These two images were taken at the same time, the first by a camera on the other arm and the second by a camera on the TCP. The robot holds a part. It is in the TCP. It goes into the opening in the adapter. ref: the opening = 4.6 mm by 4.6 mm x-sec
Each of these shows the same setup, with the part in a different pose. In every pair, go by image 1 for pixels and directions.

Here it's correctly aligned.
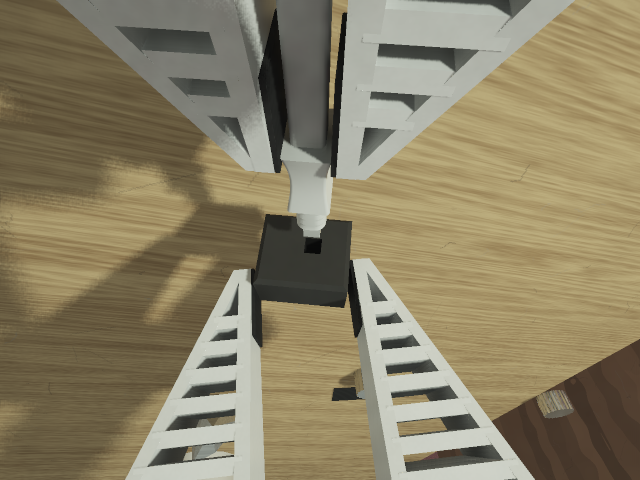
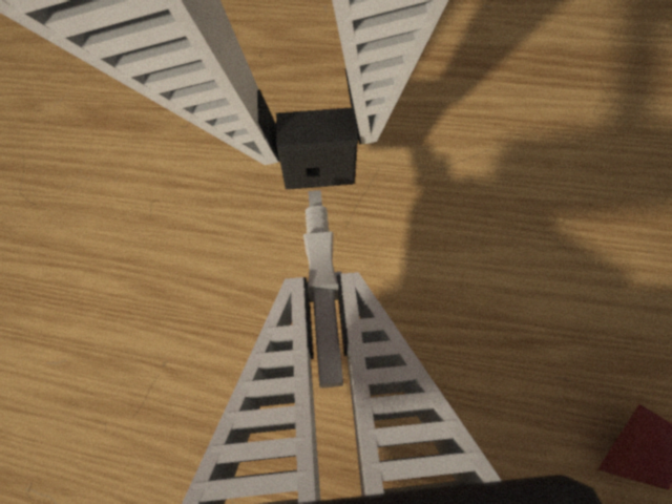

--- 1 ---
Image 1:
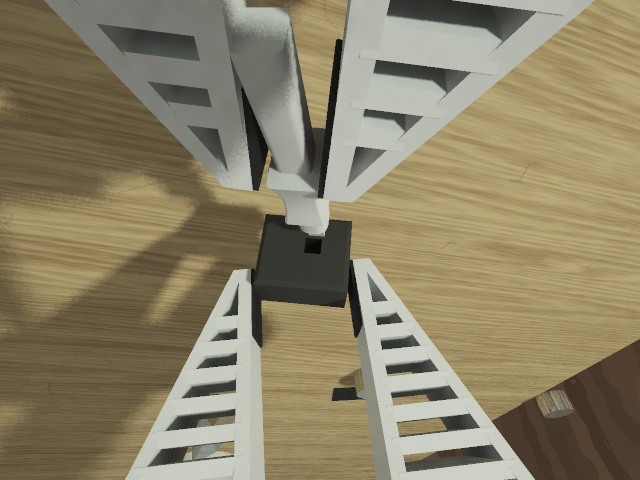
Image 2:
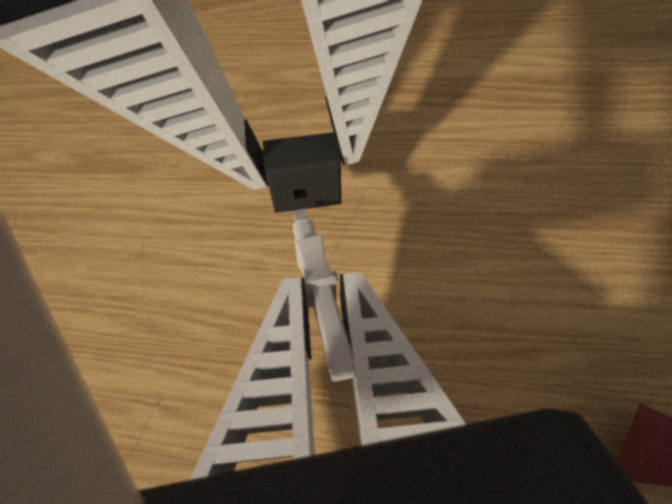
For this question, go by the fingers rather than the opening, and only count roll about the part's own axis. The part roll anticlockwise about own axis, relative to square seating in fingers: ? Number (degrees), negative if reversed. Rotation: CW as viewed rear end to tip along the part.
-1
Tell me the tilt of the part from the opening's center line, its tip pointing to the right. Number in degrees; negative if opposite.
6
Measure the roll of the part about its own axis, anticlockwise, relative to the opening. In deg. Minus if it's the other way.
-2
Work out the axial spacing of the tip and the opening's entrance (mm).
8.1

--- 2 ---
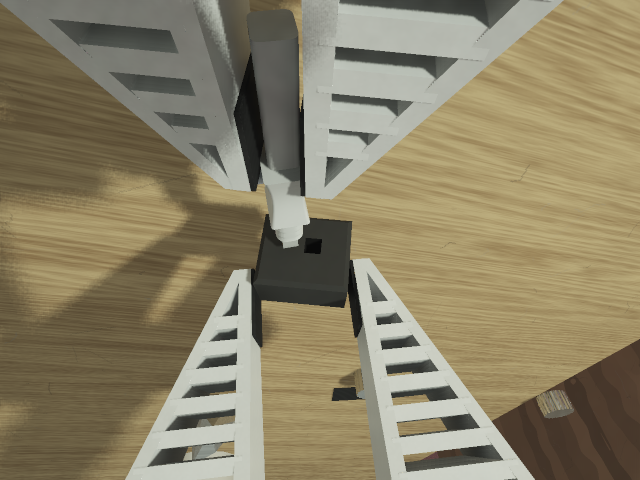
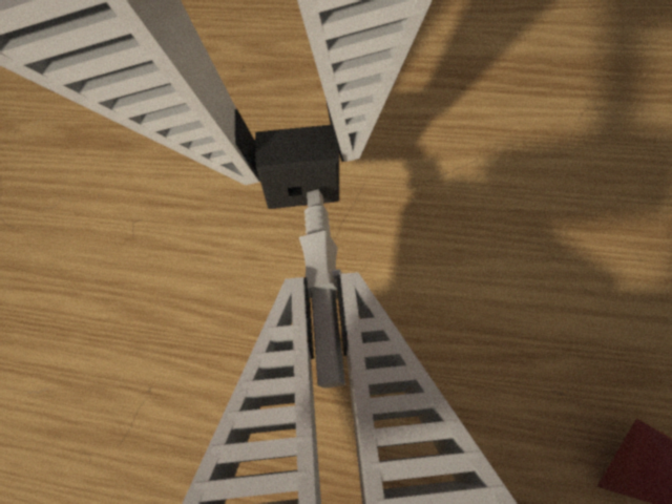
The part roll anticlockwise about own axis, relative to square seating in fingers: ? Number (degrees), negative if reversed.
17
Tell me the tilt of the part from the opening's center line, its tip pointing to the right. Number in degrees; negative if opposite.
-2
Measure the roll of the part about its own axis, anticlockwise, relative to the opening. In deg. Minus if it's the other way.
17
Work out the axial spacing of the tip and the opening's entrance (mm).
2.2

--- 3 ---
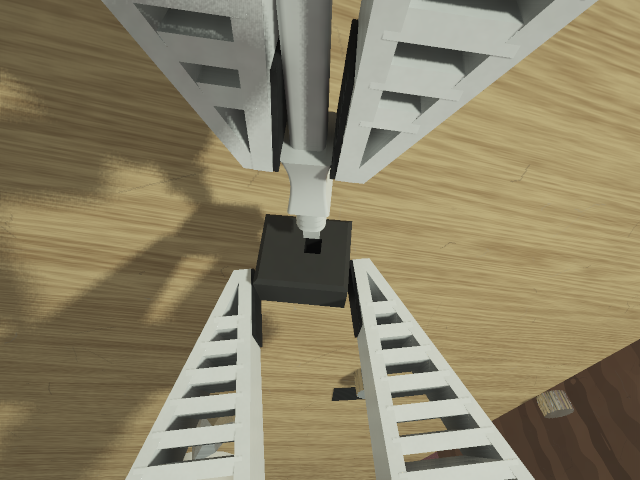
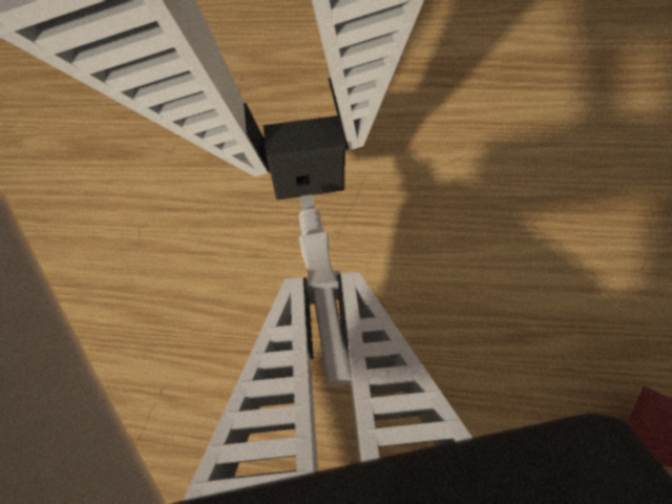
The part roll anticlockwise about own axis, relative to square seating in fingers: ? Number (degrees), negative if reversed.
0
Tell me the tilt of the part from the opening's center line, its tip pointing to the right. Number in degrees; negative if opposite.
0
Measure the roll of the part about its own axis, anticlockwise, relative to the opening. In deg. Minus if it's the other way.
0
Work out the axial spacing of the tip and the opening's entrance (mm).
8.5

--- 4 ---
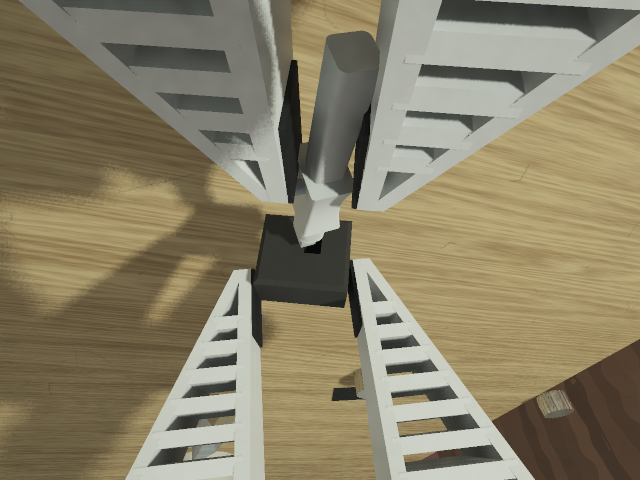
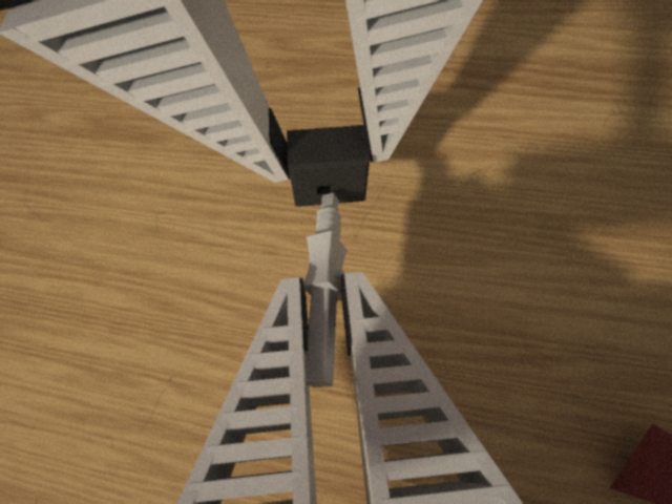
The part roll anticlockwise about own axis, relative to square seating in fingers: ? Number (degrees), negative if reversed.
24
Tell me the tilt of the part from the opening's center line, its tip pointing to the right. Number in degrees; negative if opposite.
-7
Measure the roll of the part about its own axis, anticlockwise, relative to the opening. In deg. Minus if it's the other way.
25
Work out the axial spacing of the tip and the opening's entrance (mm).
3.1

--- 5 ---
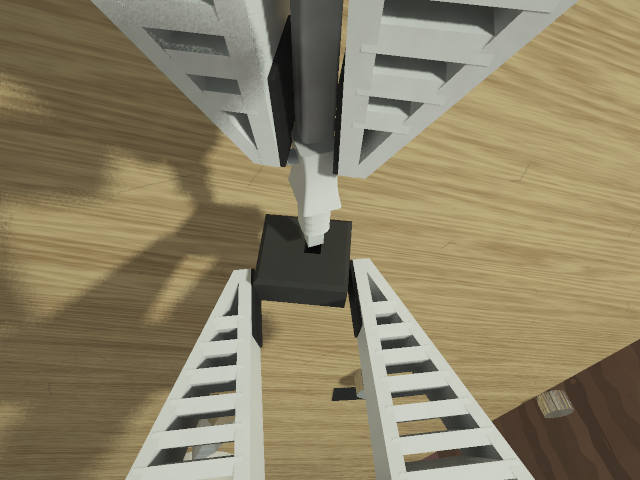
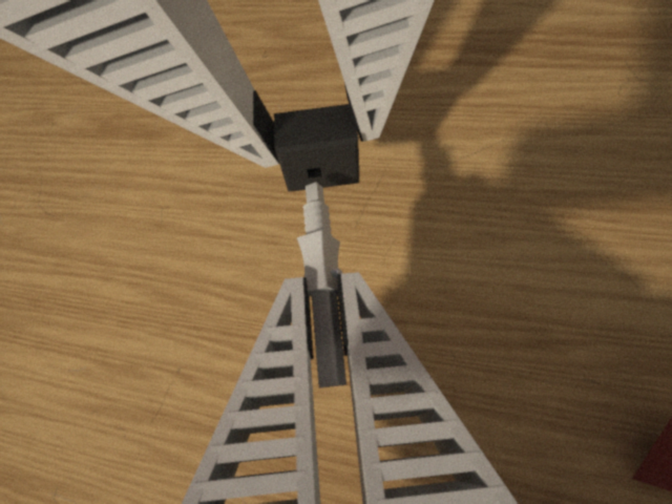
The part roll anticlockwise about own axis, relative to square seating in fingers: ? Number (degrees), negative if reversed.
28
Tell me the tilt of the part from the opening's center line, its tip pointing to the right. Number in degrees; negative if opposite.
-1
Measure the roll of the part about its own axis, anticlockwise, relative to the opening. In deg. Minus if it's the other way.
24
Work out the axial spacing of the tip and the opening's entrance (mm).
6.5
